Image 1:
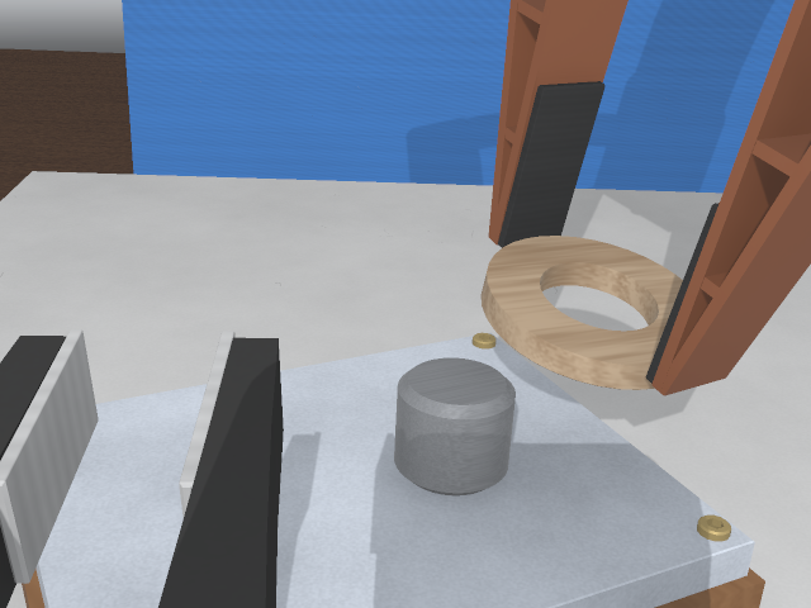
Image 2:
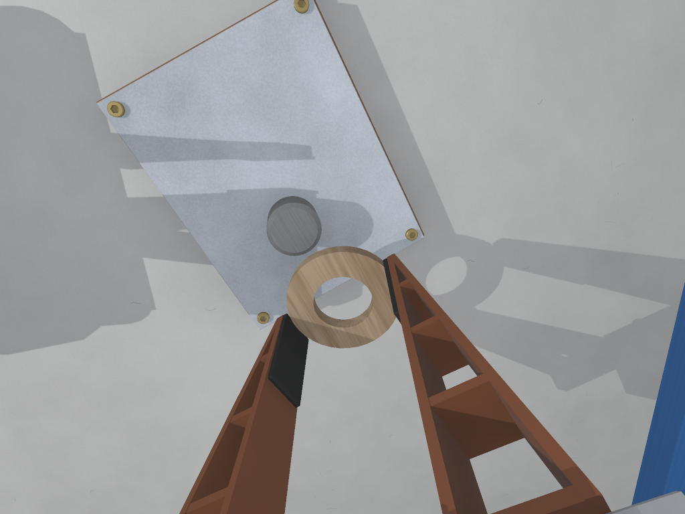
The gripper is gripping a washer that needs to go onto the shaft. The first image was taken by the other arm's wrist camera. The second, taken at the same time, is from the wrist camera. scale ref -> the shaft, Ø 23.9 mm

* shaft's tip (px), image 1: (457,380)
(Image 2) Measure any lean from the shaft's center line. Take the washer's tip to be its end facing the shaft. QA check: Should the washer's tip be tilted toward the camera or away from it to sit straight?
The tip should be tilted 5° away from the camera.
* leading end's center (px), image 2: (343,295)
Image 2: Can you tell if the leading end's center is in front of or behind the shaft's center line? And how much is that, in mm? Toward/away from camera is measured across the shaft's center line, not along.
behind, 33.4 mm
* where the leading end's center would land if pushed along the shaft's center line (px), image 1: (587,343)
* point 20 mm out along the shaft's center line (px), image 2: (296,244)
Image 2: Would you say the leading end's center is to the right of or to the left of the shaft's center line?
right
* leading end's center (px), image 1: (591,318)
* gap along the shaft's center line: 6.1 mm
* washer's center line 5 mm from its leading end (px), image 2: (343,301)
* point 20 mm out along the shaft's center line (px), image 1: (464,289)
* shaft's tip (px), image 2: (294,230)
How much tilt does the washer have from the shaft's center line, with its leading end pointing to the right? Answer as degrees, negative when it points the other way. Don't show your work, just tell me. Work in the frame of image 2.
11
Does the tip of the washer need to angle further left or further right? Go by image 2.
Further left
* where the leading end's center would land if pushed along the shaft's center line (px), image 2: (341,290)
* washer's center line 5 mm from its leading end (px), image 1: (597,299)
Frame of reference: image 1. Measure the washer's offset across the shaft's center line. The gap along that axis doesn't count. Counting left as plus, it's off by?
-26.3 mm
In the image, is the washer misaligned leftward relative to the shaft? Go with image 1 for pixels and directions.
No
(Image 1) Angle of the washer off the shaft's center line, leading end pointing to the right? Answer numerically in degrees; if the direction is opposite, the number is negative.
-9
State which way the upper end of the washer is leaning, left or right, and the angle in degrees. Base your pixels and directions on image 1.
Right, 9 degrees
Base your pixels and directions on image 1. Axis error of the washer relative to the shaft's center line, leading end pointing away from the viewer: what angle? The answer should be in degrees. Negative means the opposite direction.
8
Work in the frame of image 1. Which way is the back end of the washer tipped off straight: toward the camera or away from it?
The back end is tipped toward the camera.
